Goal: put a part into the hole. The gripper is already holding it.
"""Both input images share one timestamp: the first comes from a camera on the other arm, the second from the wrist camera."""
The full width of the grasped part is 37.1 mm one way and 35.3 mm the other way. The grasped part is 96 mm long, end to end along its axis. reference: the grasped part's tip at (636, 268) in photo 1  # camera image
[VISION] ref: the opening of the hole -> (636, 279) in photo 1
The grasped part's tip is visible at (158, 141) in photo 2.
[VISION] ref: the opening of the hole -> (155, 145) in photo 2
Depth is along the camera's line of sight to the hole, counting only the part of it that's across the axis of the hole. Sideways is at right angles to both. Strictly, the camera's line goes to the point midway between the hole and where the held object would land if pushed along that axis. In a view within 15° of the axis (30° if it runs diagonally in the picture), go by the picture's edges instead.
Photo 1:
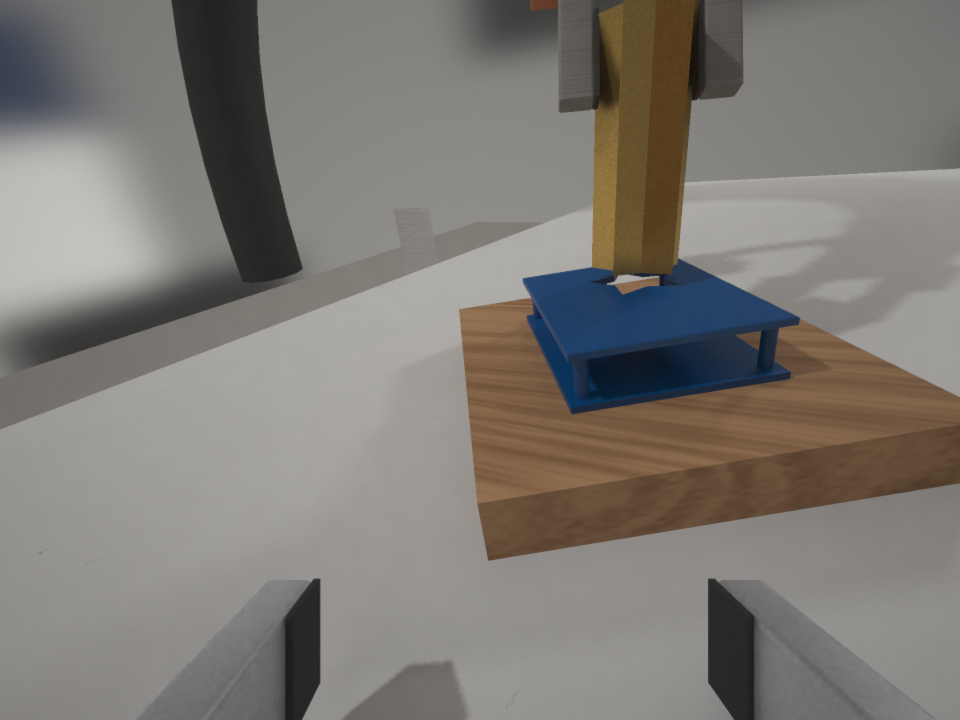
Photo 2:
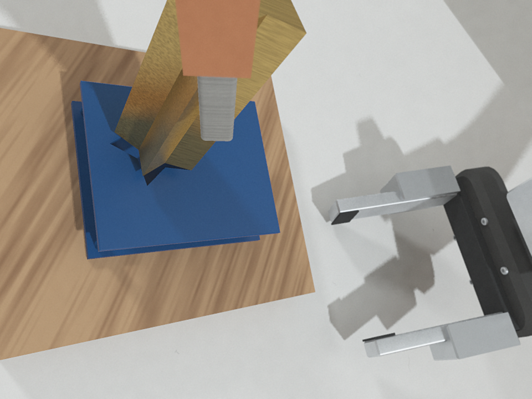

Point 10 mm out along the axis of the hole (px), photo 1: (636, 256)
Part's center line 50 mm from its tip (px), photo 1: (643, 142)
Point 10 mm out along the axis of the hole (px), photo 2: (162, 137)
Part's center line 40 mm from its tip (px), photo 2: (187, 93)
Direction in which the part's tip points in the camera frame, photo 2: [-0.48, 0.34, 0.81]
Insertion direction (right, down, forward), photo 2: [-0.55, 0.26, 0.79]
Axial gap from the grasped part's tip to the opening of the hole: 4.9 mm
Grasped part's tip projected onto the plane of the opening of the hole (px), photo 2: (155, 145)
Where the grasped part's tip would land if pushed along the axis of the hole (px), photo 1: (636, 279)
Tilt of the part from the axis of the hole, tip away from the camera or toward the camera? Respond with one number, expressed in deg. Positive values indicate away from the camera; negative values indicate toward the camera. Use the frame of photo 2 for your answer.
0
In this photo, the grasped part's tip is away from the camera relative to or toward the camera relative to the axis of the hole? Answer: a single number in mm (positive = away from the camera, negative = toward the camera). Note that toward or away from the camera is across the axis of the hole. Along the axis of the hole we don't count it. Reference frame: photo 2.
0.0
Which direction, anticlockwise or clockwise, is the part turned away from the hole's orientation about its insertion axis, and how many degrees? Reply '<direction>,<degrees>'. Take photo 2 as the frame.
clockwise,13
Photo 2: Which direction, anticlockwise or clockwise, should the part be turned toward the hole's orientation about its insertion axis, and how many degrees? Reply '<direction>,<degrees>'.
anticlockwise,13
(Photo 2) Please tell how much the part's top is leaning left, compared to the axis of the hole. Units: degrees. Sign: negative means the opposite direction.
6
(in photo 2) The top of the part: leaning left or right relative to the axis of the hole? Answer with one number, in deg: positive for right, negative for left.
-6
